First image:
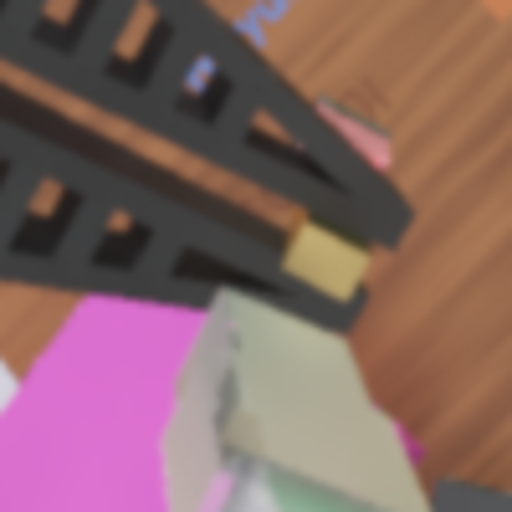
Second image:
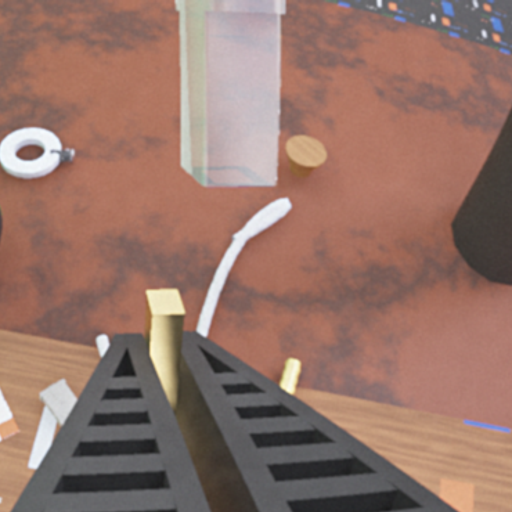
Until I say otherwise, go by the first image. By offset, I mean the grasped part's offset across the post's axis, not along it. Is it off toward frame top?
No

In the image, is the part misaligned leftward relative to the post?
Yes

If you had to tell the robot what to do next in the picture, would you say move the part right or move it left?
I'd say move it right.

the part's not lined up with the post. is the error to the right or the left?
to the left

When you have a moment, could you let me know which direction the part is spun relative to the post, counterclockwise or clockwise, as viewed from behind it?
Counterclockwise

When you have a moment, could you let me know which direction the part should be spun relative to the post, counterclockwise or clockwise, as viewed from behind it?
Clockwise

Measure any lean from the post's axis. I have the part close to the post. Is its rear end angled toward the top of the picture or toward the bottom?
Bottom

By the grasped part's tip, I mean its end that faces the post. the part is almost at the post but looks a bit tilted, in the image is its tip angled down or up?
its tip is angled up.

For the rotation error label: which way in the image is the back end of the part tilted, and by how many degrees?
Right, 6°
